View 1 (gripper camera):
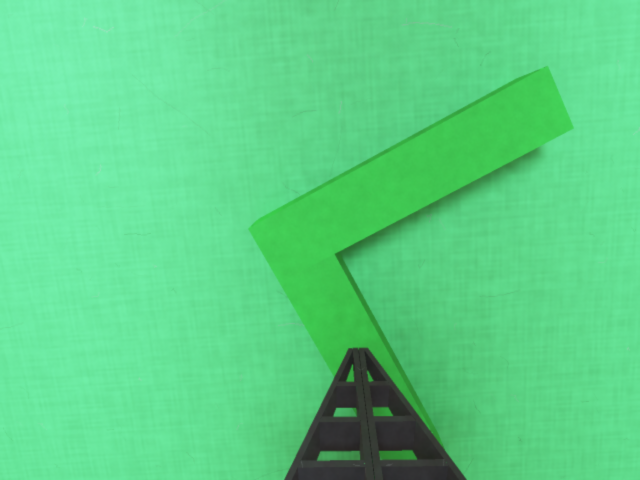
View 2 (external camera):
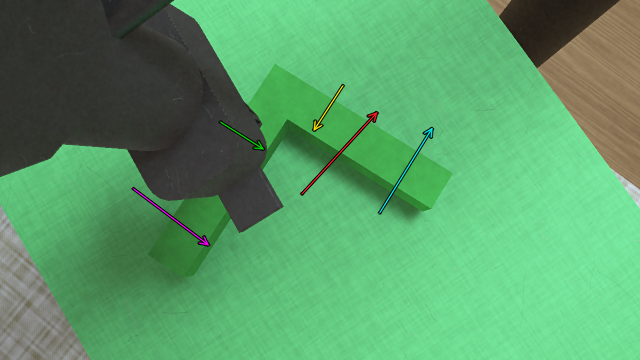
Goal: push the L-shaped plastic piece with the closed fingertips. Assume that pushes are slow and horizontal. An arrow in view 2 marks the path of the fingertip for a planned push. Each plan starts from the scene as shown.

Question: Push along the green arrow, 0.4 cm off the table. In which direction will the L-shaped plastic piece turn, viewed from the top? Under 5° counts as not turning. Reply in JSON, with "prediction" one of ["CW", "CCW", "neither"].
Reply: {"prediction": "neither"}

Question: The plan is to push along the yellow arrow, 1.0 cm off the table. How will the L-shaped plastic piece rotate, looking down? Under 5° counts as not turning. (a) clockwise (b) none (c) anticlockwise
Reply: b
